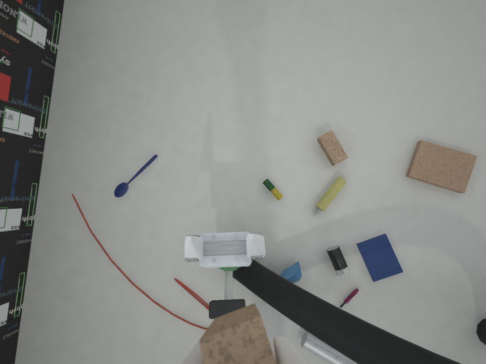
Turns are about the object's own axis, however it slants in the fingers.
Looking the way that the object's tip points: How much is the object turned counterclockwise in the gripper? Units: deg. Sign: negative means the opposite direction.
+19
